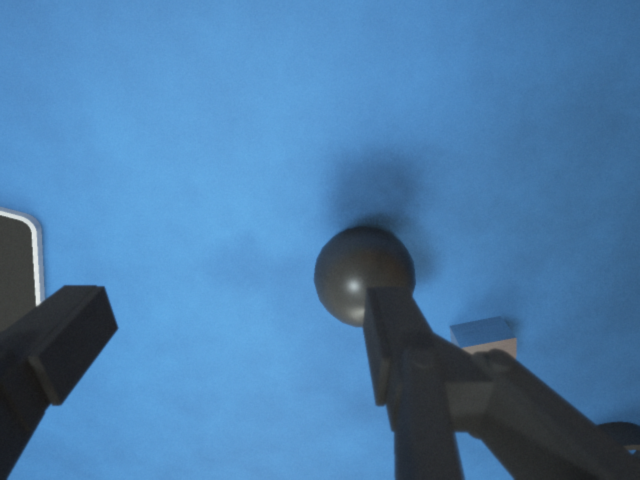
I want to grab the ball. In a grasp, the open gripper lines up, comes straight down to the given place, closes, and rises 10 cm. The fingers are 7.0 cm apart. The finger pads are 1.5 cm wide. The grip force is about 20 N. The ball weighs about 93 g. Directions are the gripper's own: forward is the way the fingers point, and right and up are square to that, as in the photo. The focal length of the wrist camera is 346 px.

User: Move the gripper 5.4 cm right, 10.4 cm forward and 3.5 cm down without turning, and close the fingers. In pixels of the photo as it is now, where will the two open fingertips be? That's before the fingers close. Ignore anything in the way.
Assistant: [312, 244] and [429, 245]

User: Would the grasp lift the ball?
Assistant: No

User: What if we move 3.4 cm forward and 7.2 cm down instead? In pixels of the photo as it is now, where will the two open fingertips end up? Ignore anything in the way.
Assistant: [192, 385] and [344, 385]

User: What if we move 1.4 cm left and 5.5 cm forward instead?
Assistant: [147, 224] and [314, 225]
